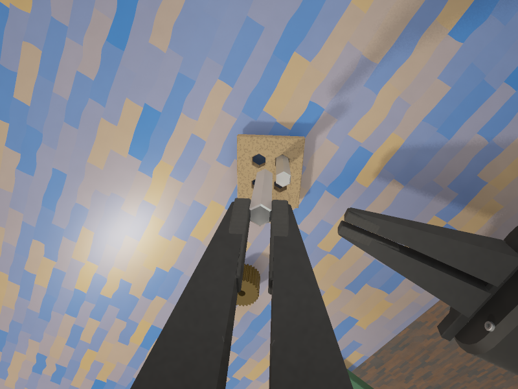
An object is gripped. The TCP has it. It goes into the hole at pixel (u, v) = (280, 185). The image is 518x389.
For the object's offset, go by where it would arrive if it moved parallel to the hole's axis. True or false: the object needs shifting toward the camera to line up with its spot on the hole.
False
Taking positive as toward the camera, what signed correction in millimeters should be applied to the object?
-20.3 mm
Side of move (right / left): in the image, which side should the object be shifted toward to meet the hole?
Right
